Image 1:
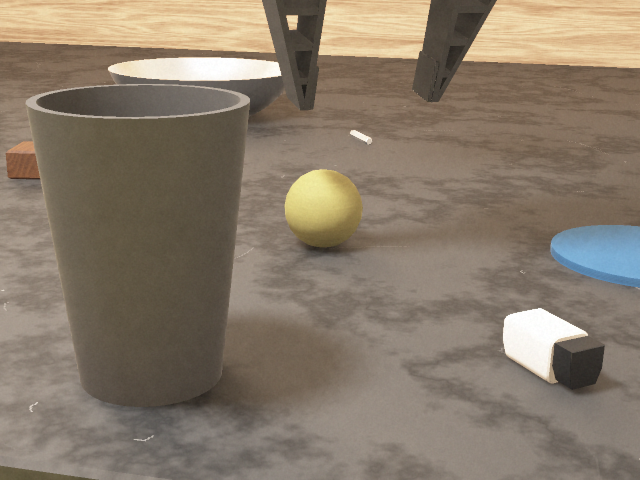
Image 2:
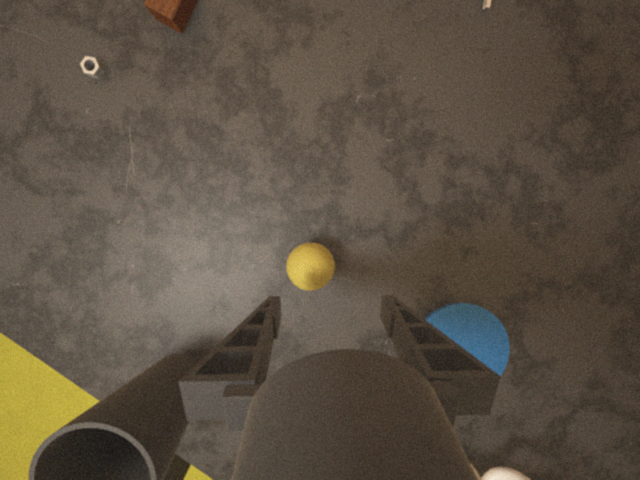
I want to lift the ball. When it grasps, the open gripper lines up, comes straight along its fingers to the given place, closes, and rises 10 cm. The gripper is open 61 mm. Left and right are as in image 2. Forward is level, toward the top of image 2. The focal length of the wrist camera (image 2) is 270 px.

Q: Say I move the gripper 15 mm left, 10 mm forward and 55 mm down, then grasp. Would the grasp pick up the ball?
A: Yes
